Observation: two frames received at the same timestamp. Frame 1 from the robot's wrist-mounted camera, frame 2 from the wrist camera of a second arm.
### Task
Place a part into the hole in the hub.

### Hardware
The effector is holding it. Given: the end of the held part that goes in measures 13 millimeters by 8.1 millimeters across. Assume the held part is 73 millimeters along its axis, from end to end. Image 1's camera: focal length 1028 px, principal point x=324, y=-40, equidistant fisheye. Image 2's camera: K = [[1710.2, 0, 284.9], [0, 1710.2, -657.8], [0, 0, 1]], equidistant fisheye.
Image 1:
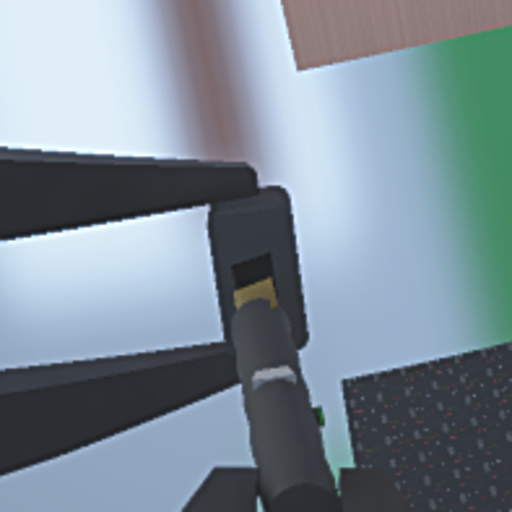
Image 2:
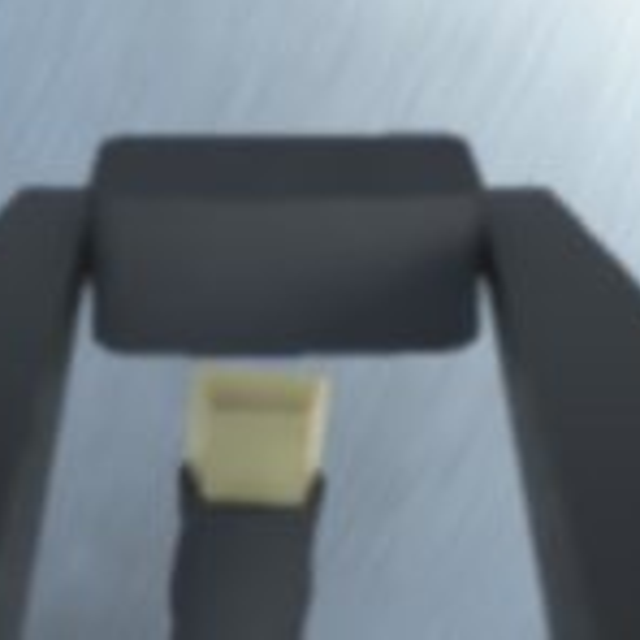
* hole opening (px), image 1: x=254, y=284
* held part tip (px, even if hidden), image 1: x=255, y=307
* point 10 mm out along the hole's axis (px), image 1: x=255, y=300
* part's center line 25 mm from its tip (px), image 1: x=268, y=364
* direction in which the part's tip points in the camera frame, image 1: [-0.16, -0.12, 0.98]
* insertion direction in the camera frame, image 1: [-0.07, -0.05, 1.00]
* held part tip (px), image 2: x=261, y=392
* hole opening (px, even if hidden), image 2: x=287, y=323
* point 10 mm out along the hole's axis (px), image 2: x=287, y=415
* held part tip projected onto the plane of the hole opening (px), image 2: x=260, y=324
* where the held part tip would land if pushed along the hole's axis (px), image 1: x=255, y=294
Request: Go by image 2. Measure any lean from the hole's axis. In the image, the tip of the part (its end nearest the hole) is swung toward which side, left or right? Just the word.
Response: right
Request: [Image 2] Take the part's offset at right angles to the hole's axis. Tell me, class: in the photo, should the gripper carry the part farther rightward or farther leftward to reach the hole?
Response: It should carry it farther rightward.
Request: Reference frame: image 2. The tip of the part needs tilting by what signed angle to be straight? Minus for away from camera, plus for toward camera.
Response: -4°
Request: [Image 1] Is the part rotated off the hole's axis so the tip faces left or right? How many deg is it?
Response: 5° left
